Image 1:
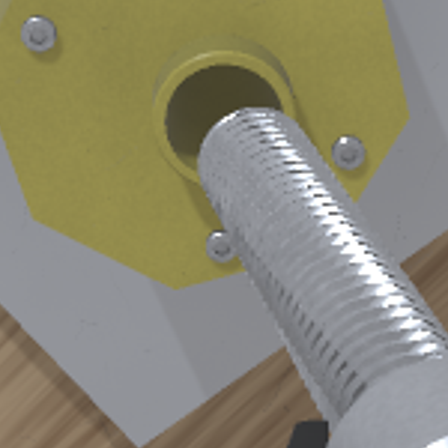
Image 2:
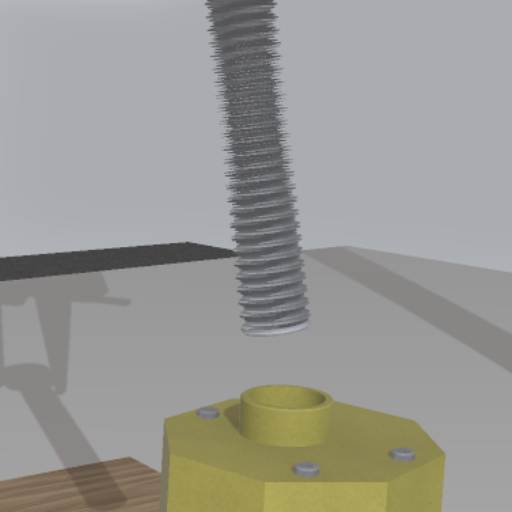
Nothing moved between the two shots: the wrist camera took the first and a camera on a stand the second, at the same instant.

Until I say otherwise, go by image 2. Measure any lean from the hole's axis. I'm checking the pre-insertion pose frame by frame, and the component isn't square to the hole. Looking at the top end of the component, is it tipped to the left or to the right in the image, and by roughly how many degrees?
To the left, about 10°
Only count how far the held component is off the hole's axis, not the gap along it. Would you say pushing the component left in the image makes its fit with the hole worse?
Yes
